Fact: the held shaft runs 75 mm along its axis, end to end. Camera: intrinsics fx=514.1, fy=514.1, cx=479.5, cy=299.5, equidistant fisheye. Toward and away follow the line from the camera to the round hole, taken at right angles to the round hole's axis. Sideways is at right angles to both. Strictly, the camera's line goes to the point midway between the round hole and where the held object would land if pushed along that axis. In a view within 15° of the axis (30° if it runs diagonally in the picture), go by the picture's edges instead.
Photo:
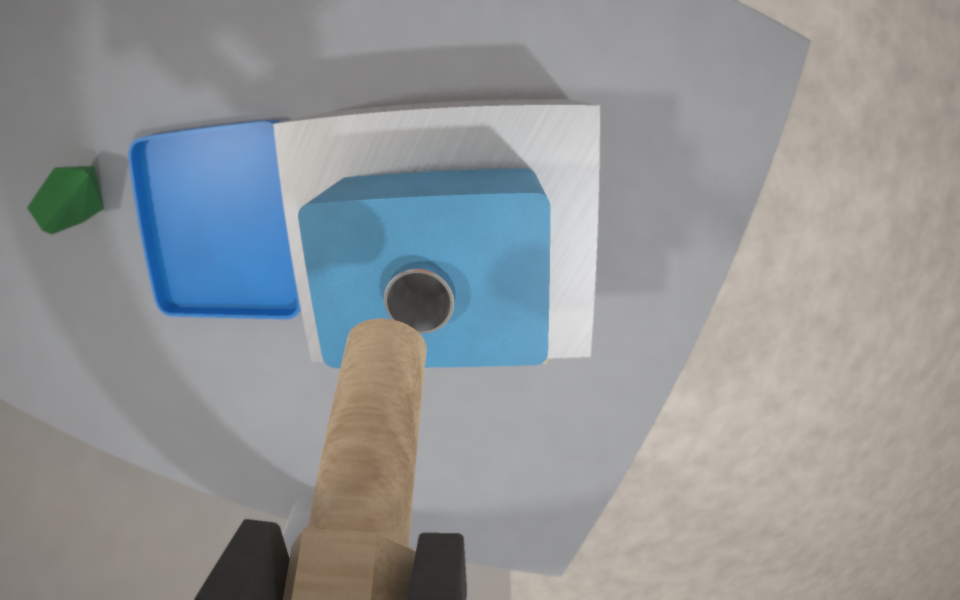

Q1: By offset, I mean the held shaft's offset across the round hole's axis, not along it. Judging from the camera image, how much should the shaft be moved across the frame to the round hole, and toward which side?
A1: 4.9 mm toward the right
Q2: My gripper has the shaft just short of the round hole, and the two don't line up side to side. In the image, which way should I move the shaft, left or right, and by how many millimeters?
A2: Right, 4.9 mm
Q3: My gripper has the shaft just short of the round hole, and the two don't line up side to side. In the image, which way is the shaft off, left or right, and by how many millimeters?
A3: Left, 4.9 mm
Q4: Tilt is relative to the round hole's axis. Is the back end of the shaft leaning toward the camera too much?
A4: No
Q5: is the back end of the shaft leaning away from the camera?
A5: yes
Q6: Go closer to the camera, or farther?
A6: Farther.
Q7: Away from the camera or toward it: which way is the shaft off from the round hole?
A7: toward
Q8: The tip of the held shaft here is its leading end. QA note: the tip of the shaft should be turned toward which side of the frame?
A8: Right
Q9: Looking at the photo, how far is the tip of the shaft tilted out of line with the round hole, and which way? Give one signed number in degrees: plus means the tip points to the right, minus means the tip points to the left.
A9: -7°
